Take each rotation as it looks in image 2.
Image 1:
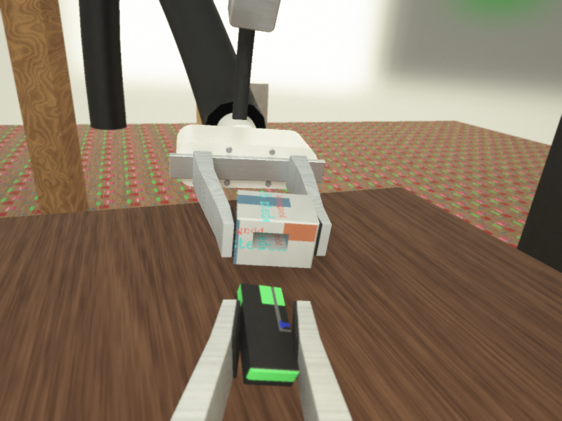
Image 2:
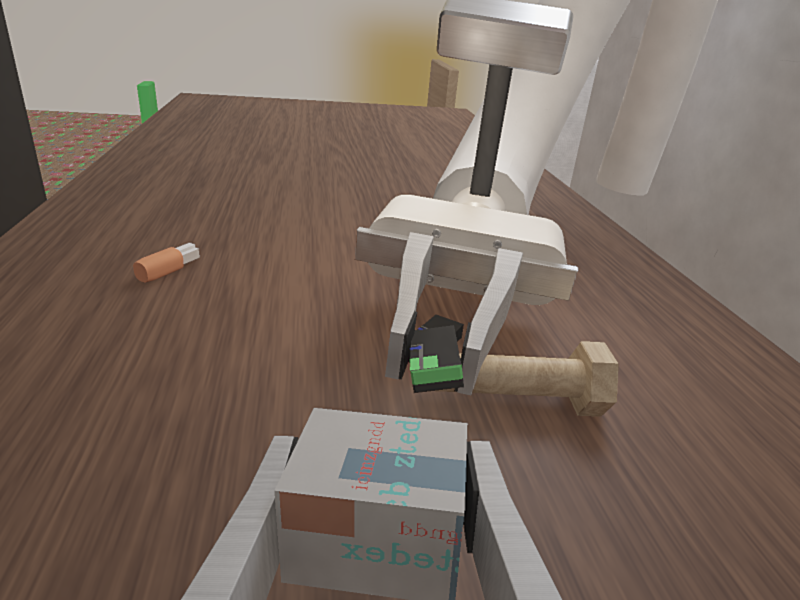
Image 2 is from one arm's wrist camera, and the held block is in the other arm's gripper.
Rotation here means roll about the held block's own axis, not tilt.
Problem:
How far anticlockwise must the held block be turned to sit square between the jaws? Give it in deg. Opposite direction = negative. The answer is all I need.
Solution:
-16.9

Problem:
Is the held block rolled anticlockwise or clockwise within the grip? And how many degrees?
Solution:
16.9° anticlockwise

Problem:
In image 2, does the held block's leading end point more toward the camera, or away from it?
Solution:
toward
